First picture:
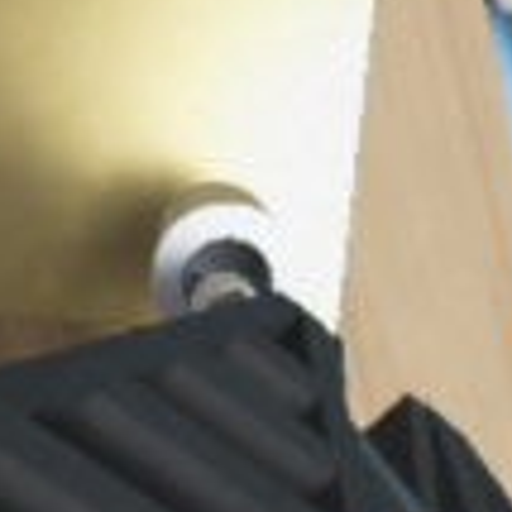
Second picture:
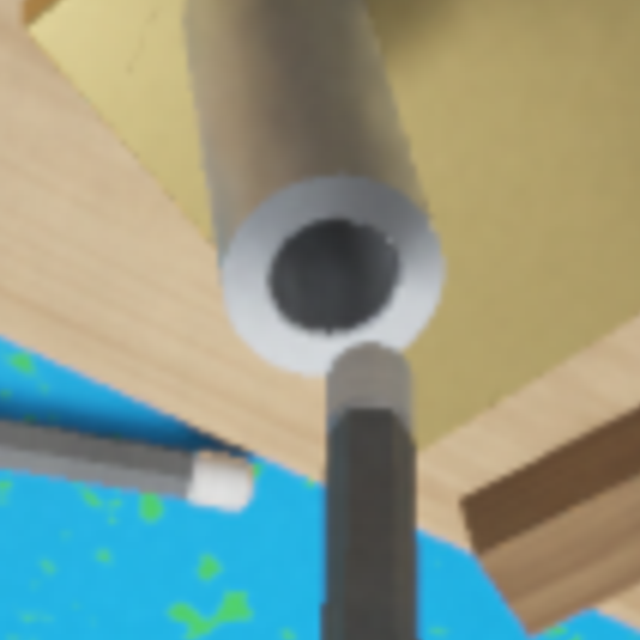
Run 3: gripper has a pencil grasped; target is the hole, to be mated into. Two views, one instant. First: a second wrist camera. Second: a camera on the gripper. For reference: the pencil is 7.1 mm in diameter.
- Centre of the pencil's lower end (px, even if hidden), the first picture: [221, 300]
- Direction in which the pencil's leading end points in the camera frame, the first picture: [-0.24, -0.32, 0.92]
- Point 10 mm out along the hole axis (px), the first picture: [231, 294]
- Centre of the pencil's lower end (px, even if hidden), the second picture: [369, 371]

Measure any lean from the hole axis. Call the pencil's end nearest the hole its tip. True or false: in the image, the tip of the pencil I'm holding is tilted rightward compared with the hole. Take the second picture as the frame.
True
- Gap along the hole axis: 14.4 mm
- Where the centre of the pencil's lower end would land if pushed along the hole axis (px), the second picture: [345, 271]
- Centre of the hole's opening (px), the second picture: [333, 280]
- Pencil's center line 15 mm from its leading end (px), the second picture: [370, 494]
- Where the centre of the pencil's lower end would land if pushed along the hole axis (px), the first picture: [218, 282]
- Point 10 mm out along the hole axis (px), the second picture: [349, 349]
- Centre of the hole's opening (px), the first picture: [228, 282]

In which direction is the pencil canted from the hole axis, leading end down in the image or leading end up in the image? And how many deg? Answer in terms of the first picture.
Hard to tell from this view: somewhere between 22 degrees up and 8 degrees down. A closer look or another angle would help.
